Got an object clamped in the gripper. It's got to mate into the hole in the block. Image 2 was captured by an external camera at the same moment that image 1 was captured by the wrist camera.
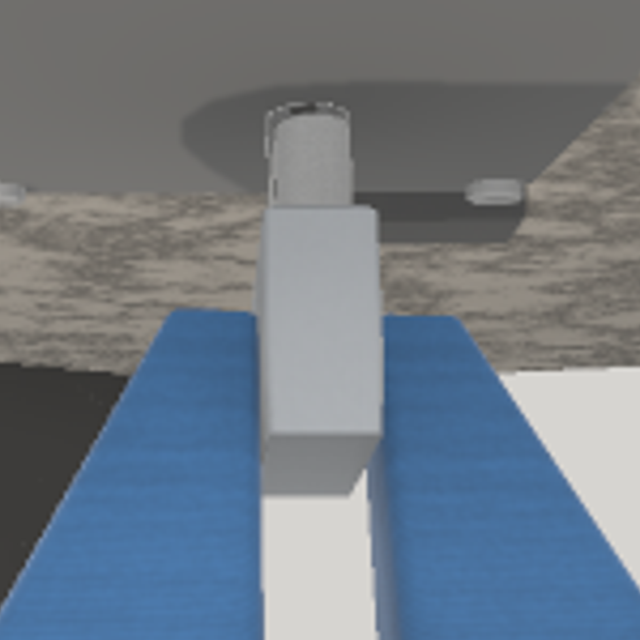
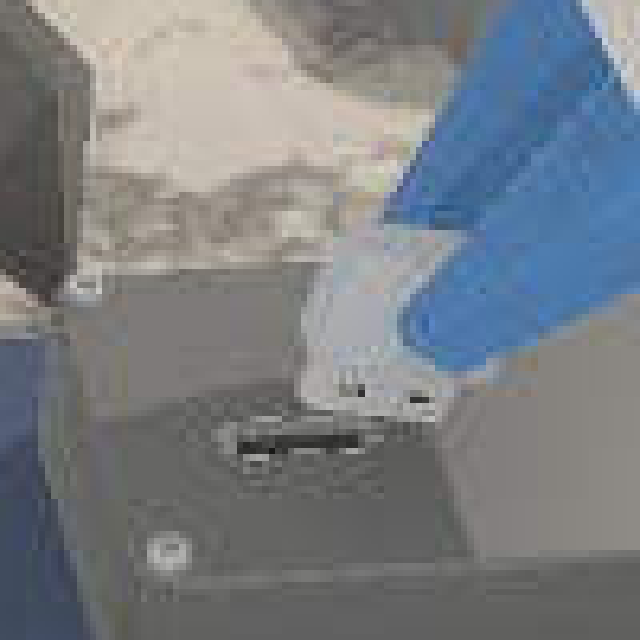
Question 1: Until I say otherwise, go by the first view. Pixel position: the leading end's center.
(305, 165)
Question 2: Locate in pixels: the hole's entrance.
(304, 135)
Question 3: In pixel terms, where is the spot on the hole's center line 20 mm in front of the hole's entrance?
(306, 331)
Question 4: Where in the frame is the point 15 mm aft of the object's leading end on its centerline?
(309, 317)
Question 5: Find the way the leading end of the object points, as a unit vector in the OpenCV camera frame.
[0.01, -0.93, 0.36]
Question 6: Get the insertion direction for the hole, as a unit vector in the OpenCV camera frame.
[0.01, -0.99, 0.16]
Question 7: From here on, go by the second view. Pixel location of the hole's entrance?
(301, 435)
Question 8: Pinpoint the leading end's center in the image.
(369, 403)
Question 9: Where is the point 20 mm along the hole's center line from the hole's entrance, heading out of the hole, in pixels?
(320, 330)
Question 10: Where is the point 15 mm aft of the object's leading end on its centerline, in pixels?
(406, 324)
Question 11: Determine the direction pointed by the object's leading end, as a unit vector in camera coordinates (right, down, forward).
[-0.20, 0.74, 0.64]
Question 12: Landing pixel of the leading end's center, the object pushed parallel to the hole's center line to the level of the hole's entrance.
(364, 430)
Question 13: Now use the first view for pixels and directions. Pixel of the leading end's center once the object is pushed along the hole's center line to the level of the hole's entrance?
(305, 110)
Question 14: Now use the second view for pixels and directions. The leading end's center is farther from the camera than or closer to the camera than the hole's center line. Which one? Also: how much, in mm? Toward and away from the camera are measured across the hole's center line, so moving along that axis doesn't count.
3.8 mm farther
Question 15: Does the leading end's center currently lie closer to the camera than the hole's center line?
No
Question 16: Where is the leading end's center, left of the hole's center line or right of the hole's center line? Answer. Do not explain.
Right
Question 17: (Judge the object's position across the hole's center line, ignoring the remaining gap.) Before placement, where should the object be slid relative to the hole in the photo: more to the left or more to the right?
It should be slid more to the left.
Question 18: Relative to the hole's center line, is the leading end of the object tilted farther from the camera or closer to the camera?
Closer
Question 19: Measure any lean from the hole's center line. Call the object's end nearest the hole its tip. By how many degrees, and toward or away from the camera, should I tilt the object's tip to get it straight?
4 degrees, away from the camera.
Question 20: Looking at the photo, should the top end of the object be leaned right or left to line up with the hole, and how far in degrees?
Left, 11°
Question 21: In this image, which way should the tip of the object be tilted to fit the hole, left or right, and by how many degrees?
Right, 11 degrees
